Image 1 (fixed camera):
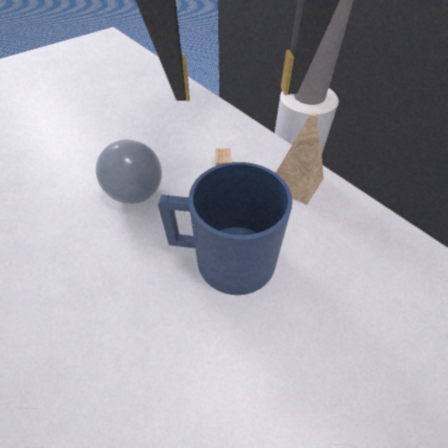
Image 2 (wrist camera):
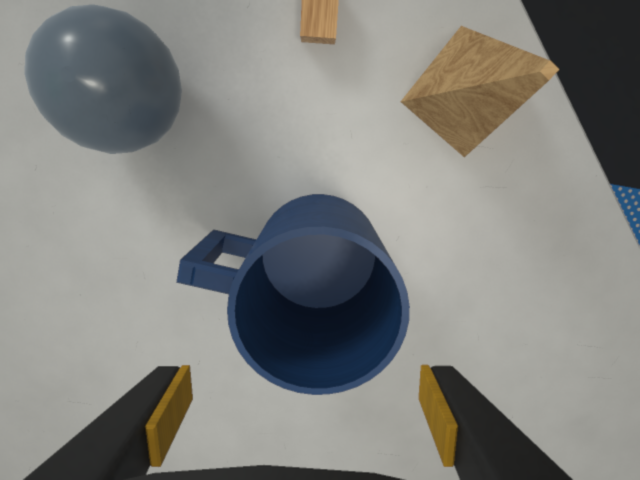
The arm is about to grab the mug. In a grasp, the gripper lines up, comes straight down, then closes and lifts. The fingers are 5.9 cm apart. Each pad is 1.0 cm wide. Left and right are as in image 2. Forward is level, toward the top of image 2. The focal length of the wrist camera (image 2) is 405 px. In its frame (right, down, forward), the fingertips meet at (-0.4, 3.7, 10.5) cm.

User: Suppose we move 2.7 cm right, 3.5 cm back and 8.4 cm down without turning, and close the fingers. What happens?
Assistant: It's held firmly, and lifts cleanly.

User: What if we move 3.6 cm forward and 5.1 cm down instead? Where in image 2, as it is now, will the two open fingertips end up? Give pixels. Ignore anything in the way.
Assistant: (227, 208) and (391, 208)

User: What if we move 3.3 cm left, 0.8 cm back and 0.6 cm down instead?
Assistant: (83, 395) and (294, 395)

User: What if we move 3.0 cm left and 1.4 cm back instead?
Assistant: (83, 426) and (303, 426)

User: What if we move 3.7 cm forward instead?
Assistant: (179, 244) and (428, 244)

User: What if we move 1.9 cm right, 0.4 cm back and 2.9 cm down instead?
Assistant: (277, 341) and (455, 341)

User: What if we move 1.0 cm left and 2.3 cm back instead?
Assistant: (163, 454) and (378, 454)
